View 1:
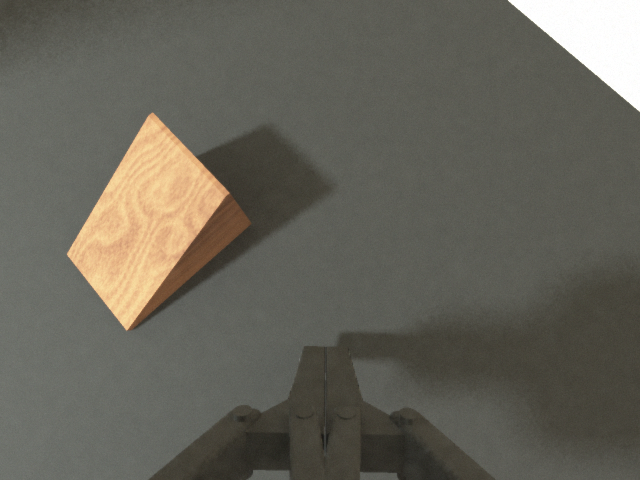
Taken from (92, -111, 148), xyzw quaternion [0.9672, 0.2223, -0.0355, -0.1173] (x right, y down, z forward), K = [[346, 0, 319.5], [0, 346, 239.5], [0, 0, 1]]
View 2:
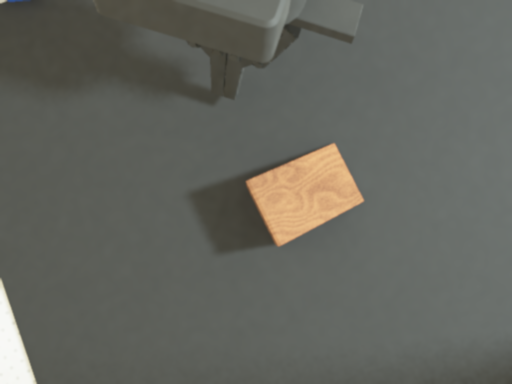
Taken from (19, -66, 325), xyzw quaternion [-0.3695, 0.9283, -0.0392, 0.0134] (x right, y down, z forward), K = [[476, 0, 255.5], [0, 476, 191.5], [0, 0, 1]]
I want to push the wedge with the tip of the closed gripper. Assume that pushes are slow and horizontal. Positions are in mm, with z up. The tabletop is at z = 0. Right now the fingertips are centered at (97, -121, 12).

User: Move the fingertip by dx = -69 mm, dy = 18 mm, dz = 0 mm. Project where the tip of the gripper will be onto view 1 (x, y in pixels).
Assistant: (192, 239)

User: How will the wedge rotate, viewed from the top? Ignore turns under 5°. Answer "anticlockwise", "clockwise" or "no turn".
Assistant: no turn

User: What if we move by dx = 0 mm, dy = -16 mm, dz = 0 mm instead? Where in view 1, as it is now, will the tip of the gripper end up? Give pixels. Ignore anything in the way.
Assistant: (306, 401)

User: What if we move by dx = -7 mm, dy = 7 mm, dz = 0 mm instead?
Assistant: (316, 333)

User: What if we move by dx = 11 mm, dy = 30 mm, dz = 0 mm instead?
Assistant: (384, 298)
